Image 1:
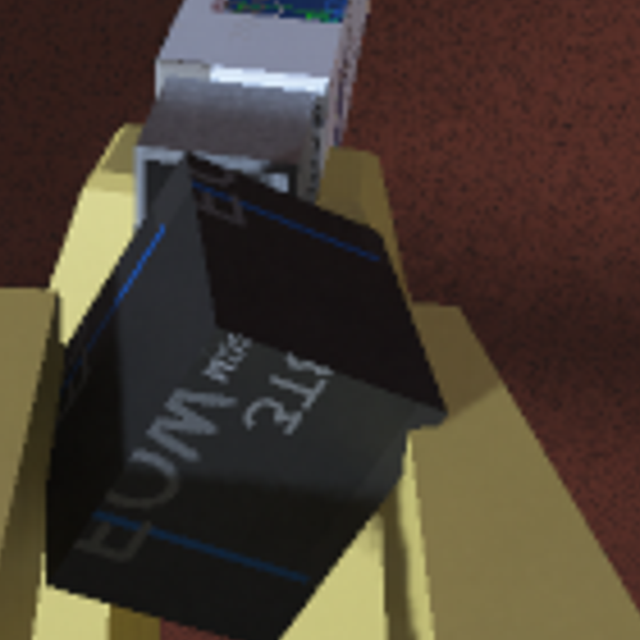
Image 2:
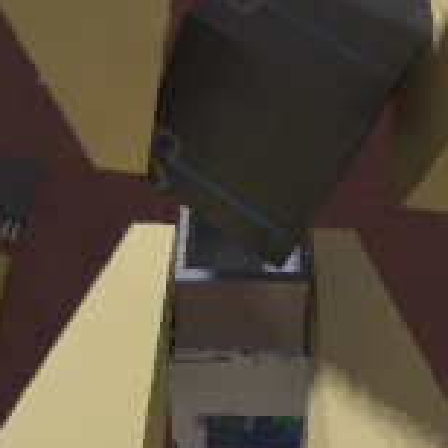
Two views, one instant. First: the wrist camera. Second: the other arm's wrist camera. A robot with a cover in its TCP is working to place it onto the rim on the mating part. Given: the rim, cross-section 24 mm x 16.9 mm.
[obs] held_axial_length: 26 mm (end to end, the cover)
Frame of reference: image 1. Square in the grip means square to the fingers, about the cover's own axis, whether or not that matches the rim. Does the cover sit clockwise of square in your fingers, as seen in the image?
Yes

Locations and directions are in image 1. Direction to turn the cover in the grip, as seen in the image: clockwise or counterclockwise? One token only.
counterclockwise

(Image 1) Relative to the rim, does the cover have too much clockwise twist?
Yes.

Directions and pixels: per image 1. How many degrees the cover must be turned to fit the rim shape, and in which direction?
28° counterclockwise

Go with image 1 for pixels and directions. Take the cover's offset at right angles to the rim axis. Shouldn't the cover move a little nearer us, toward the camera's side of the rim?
No

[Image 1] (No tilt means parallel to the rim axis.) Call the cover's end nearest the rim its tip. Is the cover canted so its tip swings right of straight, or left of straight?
Left

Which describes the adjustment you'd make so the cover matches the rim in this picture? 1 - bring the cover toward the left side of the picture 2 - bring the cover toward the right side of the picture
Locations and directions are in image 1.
1
